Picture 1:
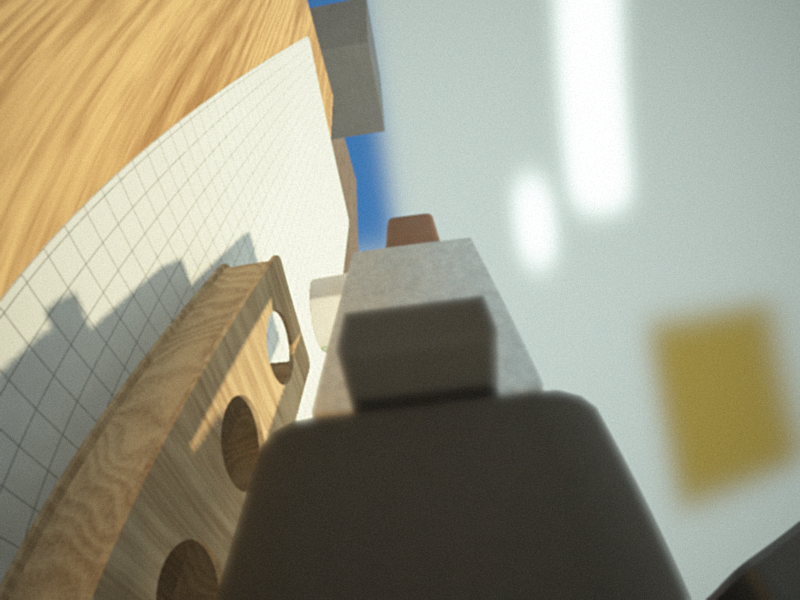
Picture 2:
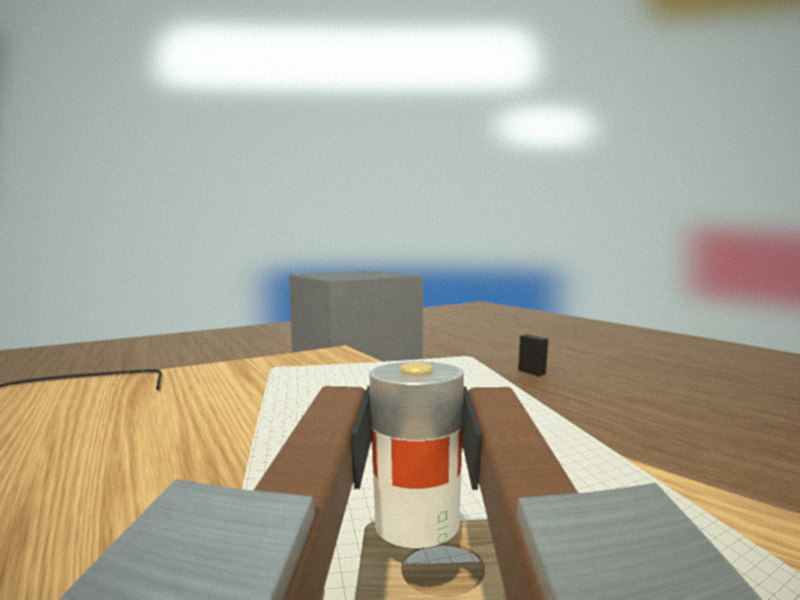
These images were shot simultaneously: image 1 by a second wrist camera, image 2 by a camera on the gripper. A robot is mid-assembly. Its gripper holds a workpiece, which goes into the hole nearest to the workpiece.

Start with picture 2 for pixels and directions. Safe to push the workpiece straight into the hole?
Not yet. Swing the workpiece's rear end 3.5° to the near side, pivoting on its tip. Move the workpiece 8.7 mm right and 3.8 mm to the near side. Then guide it straight in.
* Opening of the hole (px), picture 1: (281, 347)
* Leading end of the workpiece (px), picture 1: (318, 316)
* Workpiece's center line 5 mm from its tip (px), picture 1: (332, 313)
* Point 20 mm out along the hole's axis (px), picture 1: (334, 341)
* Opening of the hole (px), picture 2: (443, 568)
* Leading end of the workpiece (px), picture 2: (417, 524)
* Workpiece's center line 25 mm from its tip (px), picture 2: (416, 453)
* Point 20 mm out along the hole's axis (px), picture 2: (446, 520)
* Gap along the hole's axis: 15.4 mm
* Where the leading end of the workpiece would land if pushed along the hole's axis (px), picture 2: (416, 559)
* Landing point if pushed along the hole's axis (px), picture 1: (277, 321)
